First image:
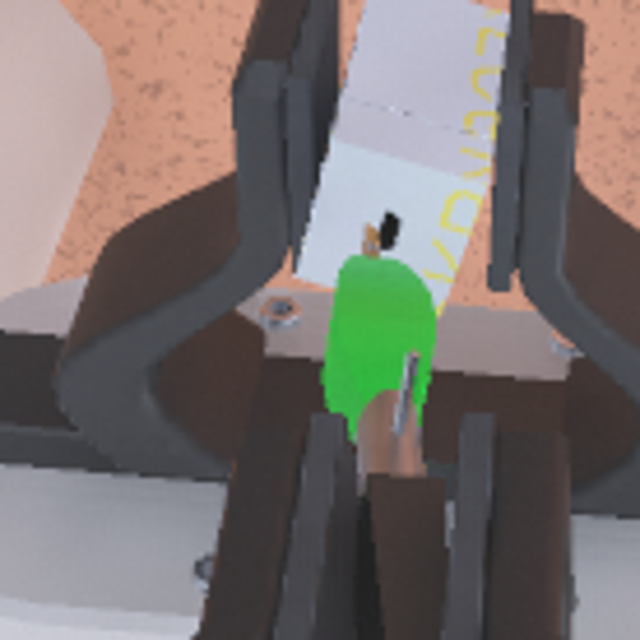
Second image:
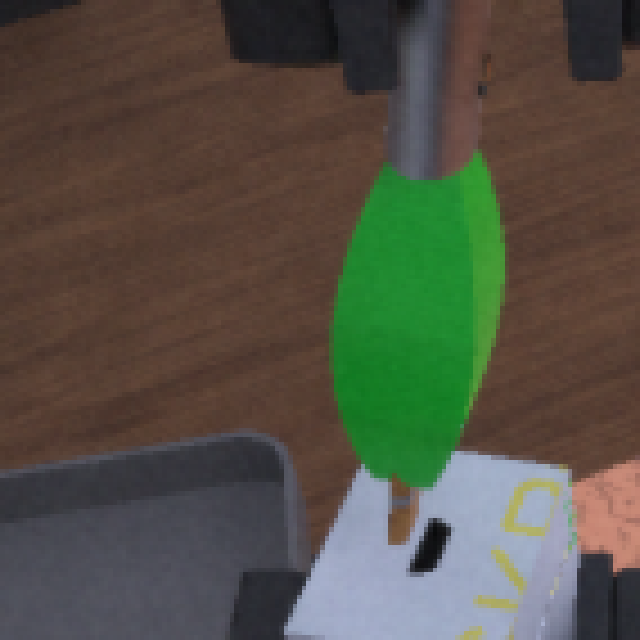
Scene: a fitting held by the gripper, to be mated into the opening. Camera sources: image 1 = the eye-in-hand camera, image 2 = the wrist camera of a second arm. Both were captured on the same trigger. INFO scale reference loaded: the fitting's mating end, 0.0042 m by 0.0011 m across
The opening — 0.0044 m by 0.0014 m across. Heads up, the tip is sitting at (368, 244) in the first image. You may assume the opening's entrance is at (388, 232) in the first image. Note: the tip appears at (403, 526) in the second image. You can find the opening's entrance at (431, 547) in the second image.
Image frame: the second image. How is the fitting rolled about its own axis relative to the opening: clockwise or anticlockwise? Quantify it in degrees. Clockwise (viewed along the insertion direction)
5° anticlockwise
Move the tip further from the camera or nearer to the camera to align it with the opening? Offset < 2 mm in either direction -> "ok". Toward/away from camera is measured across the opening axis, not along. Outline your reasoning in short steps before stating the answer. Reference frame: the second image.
The second image: tip at (403, 526), opening at (431, 547)
The first image: tip at (368, 244), opening at (388, 232)
Let g be the gap along the axis, d the offset away from the second image's camera, and s the offset to the right in the second image
s ≈ -1.4 mm
In the second image it looks 1.5 mm out along the axis: 0.66 g + 0.75 d + 0.01 s = 1.5
In the first image it looks 1.3 mm out along the axis: 0.67 g - 0.68 d - 0.29 s = 1.3
Solving: g = 1.8 mm, d = 0.4 mm
Answer: ok
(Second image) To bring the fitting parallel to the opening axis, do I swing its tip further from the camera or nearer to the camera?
further
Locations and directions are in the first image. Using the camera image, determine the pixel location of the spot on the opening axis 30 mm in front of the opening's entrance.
(334, 503)
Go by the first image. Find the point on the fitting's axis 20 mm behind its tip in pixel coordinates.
(382, 388)
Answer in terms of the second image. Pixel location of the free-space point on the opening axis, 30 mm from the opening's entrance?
(343, 134)
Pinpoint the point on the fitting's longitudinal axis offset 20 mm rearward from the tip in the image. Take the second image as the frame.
(425, 234)
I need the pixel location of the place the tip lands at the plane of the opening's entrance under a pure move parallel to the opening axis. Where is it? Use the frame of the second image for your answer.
(408, 546)
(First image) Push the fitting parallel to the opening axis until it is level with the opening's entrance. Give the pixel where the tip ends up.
(371, 229)
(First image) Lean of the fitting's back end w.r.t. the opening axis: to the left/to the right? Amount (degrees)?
9° right
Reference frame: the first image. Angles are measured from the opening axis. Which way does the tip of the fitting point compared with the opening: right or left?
Left
